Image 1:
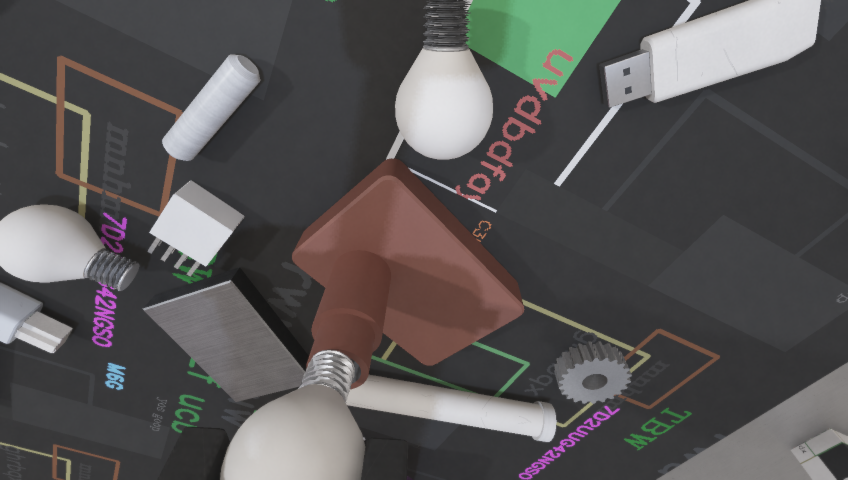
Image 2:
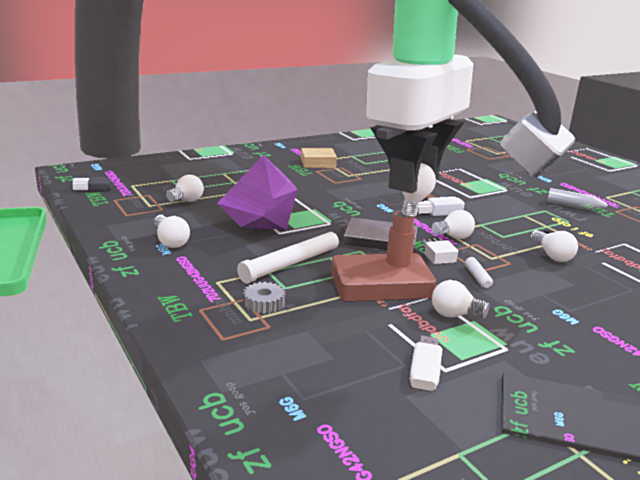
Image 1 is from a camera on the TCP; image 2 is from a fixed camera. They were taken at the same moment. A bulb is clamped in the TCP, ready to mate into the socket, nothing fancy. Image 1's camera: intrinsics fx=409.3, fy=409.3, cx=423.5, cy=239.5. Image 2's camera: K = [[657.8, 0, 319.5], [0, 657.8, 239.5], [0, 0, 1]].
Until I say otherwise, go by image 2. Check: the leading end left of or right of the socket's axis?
Right
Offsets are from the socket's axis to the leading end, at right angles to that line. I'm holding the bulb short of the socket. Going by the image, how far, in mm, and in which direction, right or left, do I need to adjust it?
3.6 mm, left
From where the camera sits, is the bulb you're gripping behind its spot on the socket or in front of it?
In front
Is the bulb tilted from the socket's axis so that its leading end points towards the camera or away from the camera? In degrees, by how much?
Away, 1 deg
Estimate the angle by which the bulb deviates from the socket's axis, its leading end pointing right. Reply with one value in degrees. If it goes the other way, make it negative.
-7
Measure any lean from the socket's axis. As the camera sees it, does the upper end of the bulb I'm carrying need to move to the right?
No
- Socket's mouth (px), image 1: (337, 370)
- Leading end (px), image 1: (332, 366)
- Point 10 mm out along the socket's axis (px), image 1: (329, 403)
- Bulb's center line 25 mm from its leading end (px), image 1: (301, 454)
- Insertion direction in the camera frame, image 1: [0.03, -0.54, 0.84]
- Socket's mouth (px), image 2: (404, 214)
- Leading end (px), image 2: (408, 213)
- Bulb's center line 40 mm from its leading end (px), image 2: (421, 165)
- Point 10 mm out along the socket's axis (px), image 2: (405, 202)
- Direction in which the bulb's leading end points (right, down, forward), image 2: [-0.17, 0.87, 0.46]
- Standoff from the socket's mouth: 0.18 cm
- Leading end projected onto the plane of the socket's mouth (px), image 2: (408, 215)
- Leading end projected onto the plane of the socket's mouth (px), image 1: (334, 360)
